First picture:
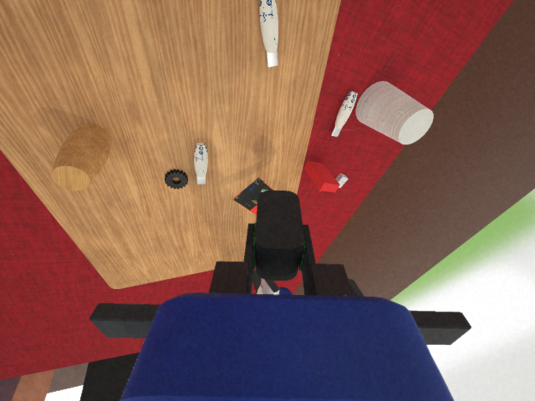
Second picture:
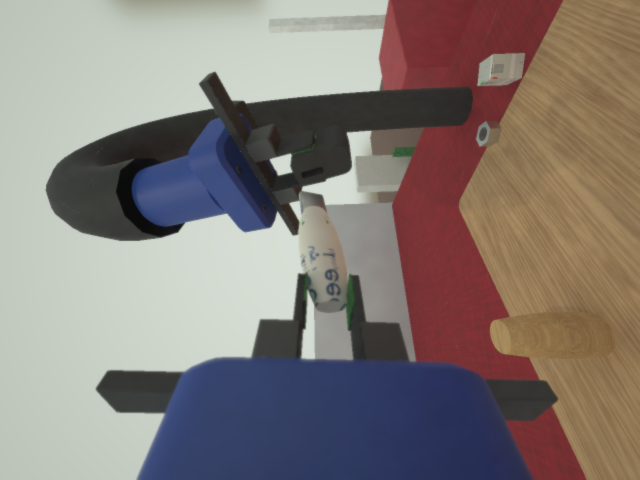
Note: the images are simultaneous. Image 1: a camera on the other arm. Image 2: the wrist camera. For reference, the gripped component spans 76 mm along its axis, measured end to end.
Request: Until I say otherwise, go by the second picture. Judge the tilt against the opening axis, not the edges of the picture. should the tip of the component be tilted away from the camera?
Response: no
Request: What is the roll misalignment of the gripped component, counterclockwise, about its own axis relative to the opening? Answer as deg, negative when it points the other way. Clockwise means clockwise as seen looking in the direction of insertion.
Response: -37
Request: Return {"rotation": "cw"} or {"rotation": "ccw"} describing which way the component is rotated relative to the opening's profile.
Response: {"rotation": "cw"}
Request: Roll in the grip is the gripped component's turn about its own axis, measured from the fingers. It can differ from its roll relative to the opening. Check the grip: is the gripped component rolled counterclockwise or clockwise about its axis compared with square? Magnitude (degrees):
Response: Clockwise, 16°
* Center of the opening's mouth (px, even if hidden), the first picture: (271, 259)
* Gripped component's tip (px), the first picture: (270, 281)
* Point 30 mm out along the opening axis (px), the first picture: (269, 286)
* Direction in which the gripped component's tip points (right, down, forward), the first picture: [0.03, -0.64, -0.77]
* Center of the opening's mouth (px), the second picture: (312, 172)
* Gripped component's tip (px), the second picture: (311, 195)
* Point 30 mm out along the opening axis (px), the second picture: (310, 202)
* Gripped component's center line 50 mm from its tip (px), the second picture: (322, 258)
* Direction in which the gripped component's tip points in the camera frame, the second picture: [-0.14, -0.72, 0.68]
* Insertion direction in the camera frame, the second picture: [0.01, -0.75, 0.66]
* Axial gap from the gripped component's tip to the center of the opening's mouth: 23.7 mm
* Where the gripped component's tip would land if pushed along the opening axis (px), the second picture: (312, 172)
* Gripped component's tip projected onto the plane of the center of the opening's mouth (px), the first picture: (271, 259)
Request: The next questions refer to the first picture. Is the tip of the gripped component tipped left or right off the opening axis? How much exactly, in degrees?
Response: Right, 1°
